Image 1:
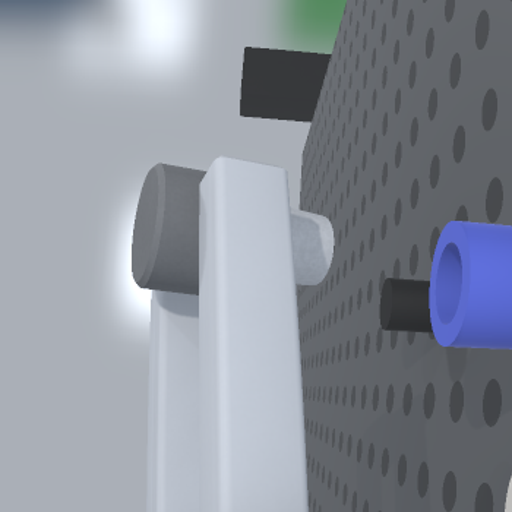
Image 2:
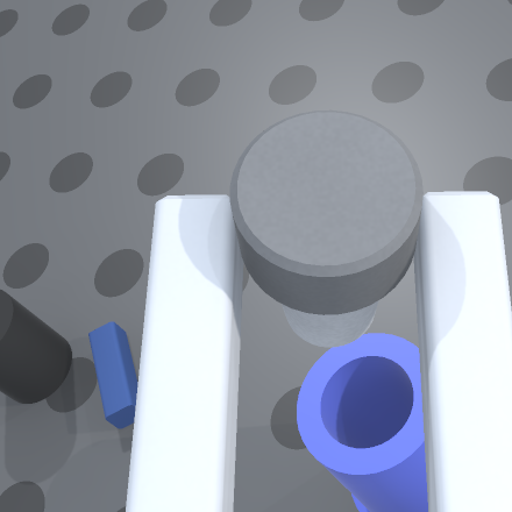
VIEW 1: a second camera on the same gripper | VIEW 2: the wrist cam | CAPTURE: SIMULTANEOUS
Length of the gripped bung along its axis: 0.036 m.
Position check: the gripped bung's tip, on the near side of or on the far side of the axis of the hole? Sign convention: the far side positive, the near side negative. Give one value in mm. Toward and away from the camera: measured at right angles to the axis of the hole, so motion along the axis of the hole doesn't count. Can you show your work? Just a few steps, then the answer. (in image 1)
Image 1: leading end at (317, 250), hole at (448, 283)
Image 2: leading end at (330, 304), hole at (366, 400)
Let g be the gap along the axis, d the offset away from image 1's camera, and s the offset downward in image 1
s ≈ -4.8 mm
In image 1 it looks 27.3 mm out along the axis: 0.95 g + 0.32 d + 0.01 s = 27.3
In image 2 it looks 15.1 mm out along the axis: 0.48 g + 0.77 d - 0.42 s = 15.1
Solving: g = 29.2 mm, d = -1.2 mm
=> -1.2
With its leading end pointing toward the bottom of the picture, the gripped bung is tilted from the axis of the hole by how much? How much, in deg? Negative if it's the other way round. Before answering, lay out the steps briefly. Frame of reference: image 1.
Leading end at (317, 250)
30 mm back along its center line: (176, 229)
If it were straight, that would be at (172, 238)
The difference has a component of 7.7 px toward the top of the picture
At about 5.04 px/mm, that's 7.7 / 5.04 = 1.5 mm
Its rear end leans asin(1.5 / 30) = 3° that way, so its leading end points toward the bottom of the picture
=> 3
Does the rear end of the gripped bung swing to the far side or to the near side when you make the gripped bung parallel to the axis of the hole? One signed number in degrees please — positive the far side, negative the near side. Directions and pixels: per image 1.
20
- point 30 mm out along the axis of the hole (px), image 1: (311, 273)
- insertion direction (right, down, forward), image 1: [1.00, 0.08, -0.04]
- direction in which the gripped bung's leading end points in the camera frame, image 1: [0.94, 0.15, 0.29]
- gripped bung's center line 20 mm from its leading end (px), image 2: (328, 246)
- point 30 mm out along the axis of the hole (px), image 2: (307, 326)
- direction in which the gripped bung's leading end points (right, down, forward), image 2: [0.00, 0.49, 0.87]
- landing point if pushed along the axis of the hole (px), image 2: (384, 379)
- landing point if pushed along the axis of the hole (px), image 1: (452, 261)
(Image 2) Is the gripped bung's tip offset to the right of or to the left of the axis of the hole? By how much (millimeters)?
right, 3.5 mm
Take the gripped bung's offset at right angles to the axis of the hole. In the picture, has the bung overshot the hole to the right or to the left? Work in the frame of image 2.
It has overshot to the right.
